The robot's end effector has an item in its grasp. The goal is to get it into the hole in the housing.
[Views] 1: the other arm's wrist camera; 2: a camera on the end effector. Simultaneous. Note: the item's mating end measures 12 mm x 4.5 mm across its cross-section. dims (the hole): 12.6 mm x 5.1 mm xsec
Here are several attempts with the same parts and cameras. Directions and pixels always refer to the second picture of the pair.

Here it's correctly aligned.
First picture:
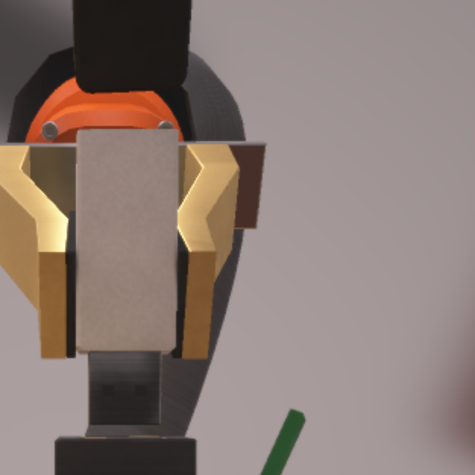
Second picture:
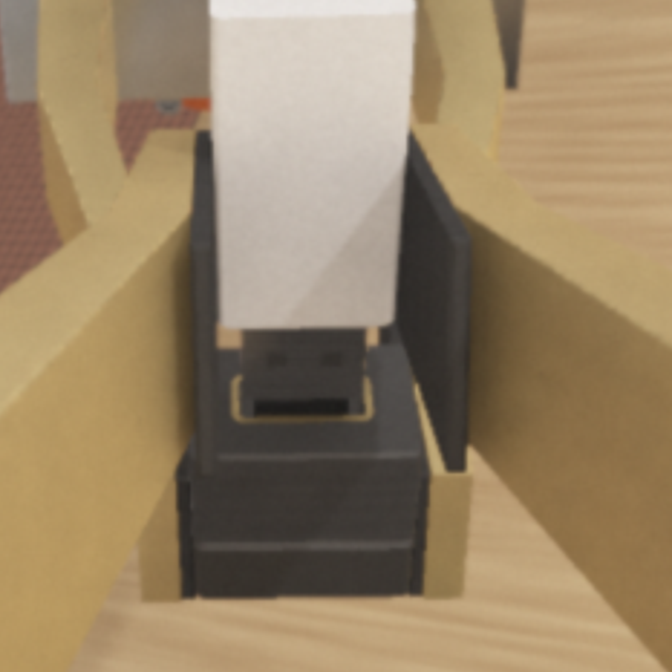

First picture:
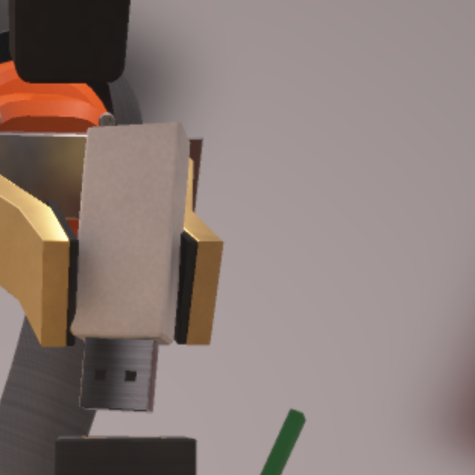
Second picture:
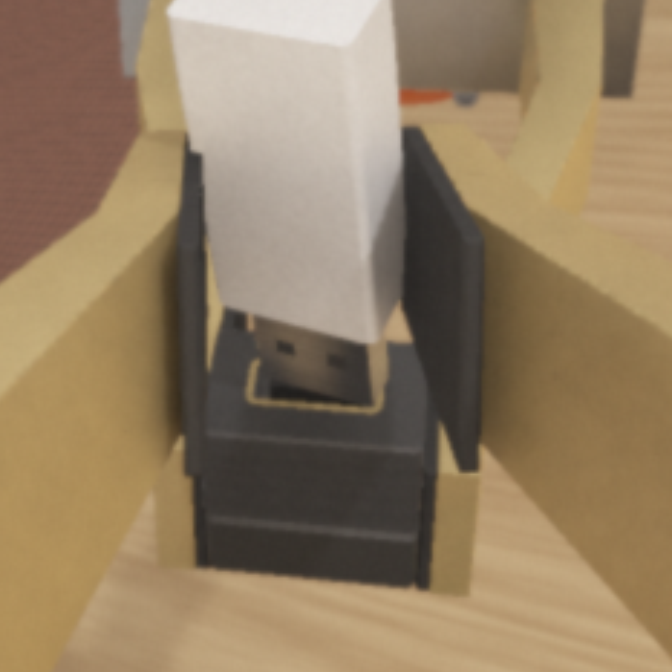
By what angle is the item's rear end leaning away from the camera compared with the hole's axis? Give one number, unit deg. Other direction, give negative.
-2
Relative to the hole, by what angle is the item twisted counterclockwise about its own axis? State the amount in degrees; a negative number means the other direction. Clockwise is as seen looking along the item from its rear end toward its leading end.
-18
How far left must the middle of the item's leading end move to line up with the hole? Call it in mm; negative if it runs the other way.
0.9
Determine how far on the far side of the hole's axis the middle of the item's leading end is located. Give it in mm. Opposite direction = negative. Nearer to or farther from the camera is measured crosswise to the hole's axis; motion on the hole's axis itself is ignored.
-2.9
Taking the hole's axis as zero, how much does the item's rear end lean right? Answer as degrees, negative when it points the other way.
-5
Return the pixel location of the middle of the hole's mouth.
(315, 385)
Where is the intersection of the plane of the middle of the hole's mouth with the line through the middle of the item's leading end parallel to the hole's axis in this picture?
(324, 407)

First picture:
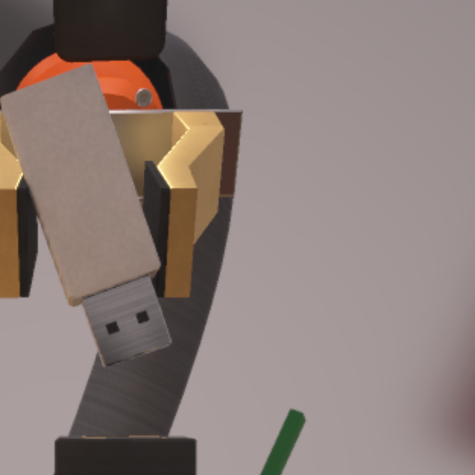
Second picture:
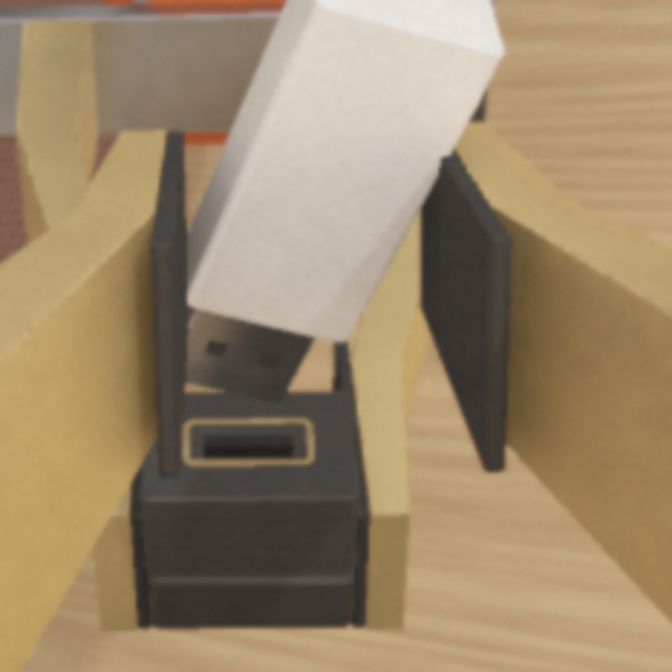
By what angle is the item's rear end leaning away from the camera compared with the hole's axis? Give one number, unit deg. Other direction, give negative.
0
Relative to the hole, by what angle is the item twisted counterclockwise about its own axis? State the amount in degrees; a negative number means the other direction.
0
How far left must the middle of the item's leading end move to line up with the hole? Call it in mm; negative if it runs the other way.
-2.5
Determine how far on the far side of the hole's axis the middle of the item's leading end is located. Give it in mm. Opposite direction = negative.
-3.4
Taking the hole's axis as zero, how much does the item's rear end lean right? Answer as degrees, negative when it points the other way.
20
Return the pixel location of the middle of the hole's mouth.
(248, 441)
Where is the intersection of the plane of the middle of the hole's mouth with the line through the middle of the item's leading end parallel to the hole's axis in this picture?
(225, 467)
